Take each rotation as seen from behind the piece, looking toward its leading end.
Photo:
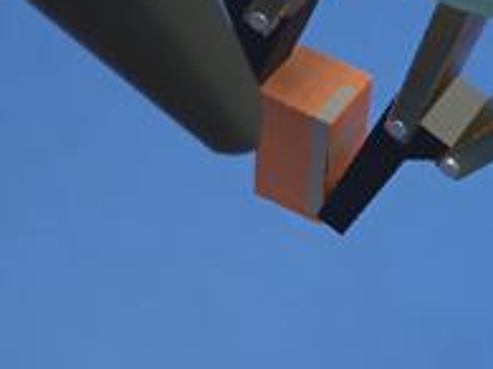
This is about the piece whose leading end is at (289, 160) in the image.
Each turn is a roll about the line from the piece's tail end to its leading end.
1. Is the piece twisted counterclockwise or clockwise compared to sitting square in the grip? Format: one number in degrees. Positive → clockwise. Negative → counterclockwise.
19
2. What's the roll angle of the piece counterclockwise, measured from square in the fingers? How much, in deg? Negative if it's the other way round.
-19
